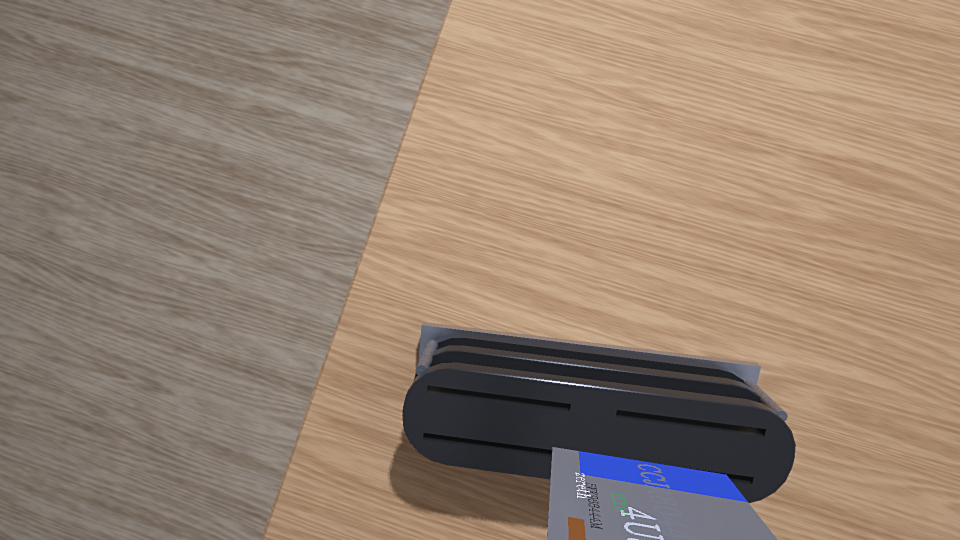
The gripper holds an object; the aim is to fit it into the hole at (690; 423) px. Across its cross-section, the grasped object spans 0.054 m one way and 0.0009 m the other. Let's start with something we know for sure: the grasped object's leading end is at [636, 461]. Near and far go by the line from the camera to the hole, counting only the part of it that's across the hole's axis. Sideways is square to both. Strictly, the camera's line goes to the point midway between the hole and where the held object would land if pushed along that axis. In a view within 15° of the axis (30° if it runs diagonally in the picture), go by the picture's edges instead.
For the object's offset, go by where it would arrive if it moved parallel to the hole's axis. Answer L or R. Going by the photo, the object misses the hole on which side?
L

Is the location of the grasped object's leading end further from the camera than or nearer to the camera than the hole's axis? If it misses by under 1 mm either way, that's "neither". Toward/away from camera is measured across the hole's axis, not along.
nearer

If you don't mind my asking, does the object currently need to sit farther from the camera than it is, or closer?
farther

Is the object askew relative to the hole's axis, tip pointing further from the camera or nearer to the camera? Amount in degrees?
further, 14°

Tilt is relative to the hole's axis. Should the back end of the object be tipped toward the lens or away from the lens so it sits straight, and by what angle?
Away from the lens, 14°

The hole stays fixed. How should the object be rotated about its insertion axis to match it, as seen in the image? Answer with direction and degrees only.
clockwise 2 degrees
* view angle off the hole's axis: 34°
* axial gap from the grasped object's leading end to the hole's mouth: 32.9 mm
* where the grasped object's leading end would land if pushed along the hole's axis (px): [616, 411]
